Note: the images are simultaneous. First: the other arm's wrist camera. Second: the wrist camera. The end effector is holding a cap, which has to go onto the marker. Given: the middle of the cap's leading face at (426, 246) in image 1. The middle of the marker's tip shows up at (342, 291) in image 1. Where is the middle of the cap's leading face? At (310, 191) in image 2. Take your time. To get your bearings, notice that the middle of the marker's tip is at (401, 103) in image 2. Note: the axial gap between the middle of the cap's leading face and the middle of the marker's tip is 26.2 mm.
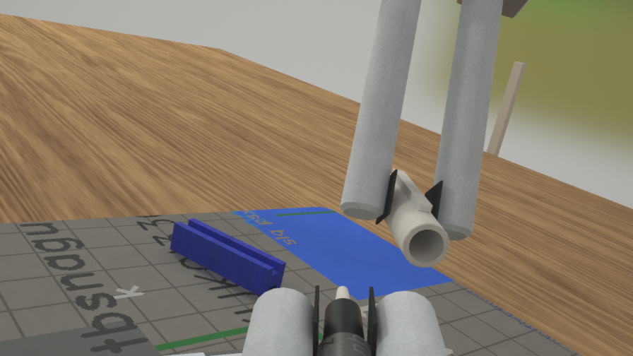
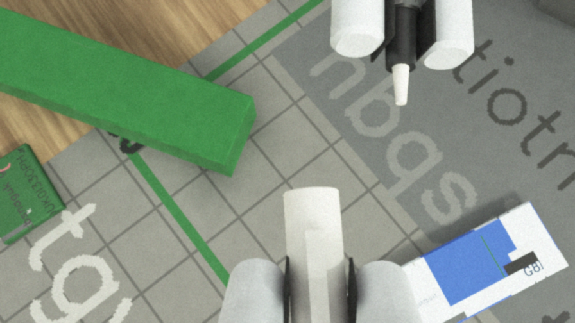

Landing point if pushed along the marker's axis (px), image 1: (442, 292)
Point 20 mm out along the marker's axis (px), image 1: (341, 254)
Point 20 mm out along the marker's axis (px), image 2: (401, 176)
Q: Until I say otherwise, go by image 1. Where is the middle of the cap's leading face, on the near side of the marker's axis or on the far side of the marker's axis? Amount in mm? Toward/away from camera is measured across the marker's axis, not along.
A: 5 mm to the far side
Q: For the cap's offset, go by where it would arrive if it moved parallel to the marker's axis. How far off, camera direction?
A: 5 mm too far from the camera.
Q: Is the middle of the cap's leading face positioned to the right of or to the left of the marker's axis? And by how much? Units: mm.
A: 23 mm right
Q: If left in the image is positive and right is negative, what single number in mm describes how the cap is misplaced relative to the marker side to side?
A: -23 mm
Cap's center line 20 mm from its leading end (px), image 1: (409, 220)
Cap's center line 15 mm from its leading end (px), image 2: (315, 254)
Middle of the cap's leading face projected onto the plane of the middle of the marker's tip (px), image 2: (314, 91)
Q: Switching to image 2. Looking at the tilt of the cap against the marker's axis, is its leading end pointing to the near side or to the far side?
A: Near side
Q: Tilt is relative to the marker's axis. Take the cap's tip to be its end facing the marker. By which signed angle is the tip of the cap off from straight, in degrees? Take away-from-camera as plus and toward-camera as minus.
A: -4°
